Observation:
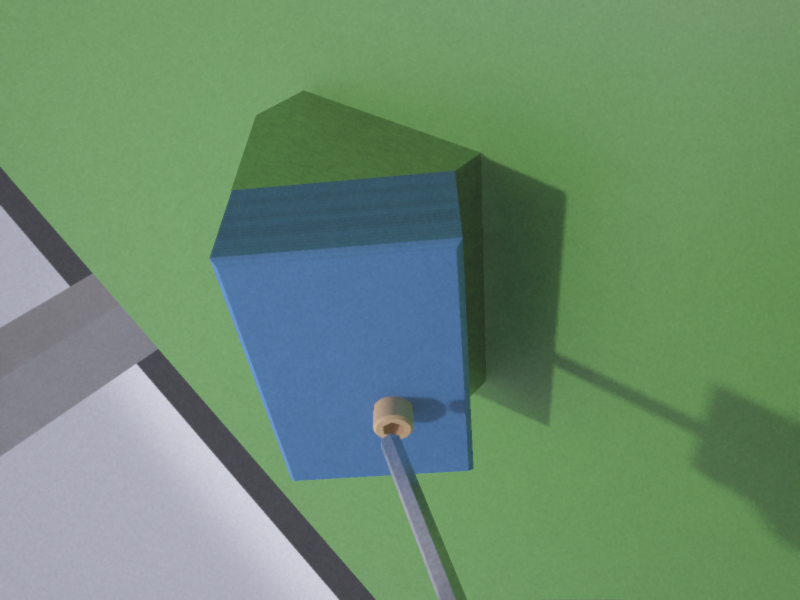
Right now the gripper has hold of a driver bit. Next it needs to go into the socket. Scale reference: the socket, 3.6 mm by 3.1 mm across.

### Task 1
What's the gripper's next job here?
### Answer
Swing the driver bit's tail end 16° left and 9° to the far side, pivoting on its tip. Roll it 5° counterclockwise, as seen from its tail end. Shift the driver bit 1 mm to the far side. Then push it straight in.
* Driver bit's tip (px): [389, 440]
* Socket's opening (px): [393, 429]
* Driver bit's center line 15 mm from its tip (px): [421, 521]
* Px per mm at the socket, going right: 6.6
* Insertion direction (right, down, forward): [0.00, -0.67, 0.74]
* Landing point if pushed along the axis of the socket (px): [390, 425]
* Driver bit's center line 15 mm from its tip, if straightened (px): [388, 535]
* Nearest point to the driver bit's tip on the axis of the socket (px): [393, 445]
